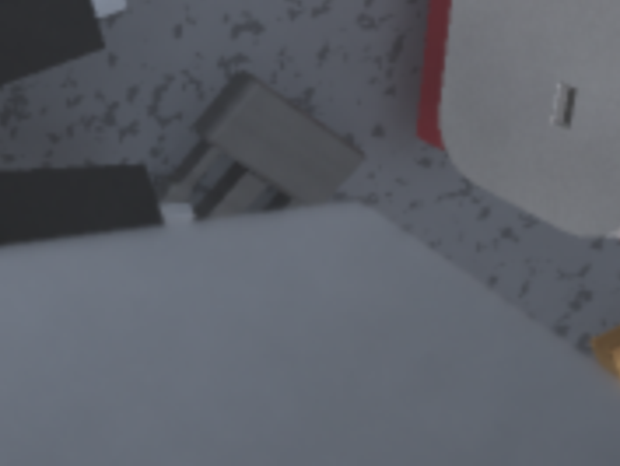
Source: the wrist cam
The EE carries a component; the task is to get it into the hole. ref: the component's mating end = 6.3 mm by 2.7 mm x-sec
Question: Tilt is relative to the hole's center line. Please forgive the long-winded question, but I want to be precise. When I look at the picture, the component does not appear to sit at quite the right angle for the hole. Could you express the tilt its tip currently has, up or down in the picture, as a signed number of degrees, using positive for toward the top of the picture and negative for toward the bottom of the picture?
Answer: -5°
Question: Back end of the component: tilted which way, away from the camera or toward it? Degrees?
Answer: Toward the camera, 2°
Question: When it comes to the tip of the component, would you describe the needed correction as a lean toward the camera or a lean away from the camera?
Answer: Toward
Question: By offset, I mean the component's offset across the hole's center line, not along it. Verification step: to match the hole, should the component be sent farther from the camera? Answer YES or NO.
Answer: NO
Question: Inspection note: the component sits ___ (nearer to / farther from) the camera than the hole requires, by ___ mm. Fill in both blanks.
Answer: Farther from, 4.4 mm
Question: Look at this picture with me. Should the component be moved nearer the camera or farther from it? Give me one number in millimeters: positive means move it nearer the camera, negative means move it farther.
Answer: +4.4 mm
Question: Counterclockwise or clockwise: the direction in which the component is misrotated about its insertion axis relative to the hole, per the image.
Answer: clockwise
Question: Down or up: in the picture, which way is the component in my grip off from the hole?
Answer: down
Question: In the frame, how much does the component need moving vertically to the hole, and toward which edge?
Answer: 9.8 mm, toward the top edge
